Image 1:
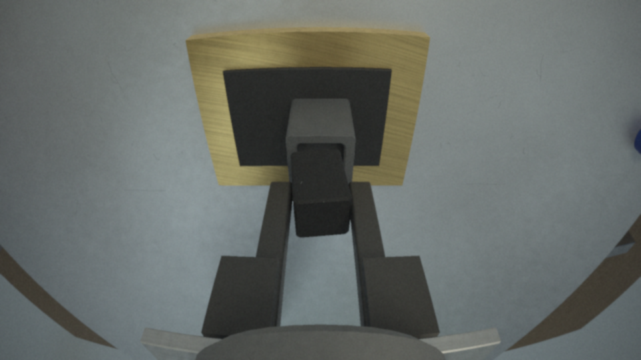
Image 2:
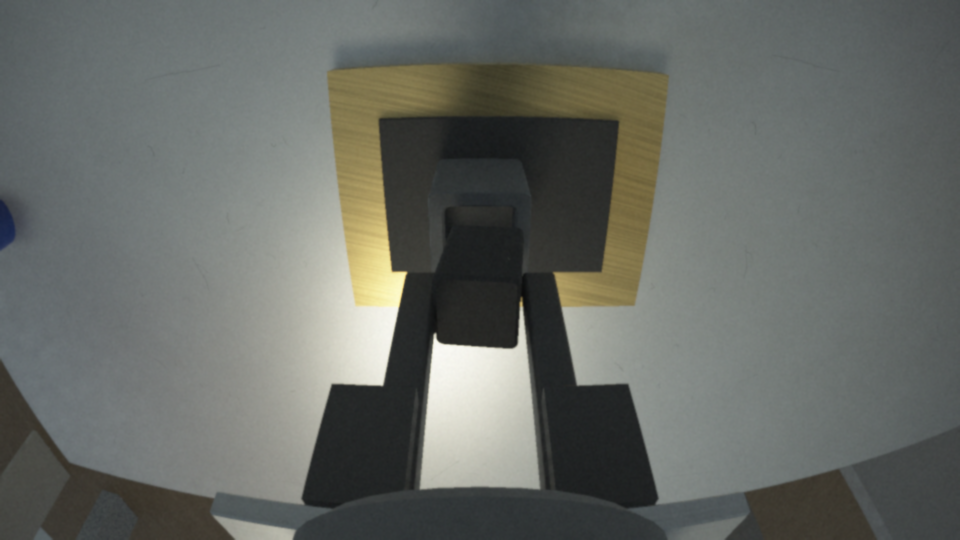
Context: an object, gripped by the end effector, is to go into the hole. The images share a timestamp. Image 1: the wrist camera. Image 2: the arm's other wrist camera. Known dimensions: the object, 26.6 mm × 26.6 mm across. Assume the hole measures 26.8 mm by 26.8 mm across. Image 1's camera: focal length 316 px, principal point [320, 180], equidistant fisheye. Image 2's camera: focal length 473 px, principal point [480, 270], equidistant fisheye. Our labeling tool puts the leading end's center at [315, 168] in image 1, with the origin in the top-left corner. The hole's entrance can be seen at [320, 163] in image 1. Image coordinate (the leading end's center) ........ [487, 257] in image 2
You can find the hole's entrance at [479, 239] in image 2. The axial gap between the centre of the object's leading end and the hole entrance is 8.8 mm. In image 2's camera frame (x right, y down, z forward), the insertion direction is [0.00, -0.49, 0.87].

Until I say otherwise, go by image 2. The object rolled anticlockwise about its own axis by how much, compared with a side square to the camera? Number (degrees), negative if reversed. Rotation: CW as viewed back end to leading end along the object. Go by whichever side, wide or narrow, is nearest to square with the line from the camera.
9

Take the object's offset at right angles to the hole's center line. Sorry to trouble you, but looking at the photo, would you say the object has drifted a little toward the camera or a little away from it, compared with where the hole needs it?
away

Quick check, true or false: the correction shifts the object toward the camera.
True
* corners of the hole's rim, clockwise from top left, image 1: [296, 144], [344, 144], [342, 180], [298, 180]
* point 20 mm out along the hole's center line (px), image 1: [320, 186]
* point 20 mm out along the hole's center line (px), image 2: [479, 264]
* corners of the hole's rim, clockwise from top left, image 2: [443, 207], [515, 207], [513, 269], [446, 269]
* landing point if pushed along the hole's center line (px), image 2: [487, 247]
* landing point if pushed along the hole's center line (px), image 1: [315, 158]

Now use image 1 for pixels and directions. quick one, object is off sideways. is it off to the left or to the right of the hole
to the left

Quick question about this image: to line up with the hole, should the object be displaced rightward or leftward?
It should be displaced rightward.
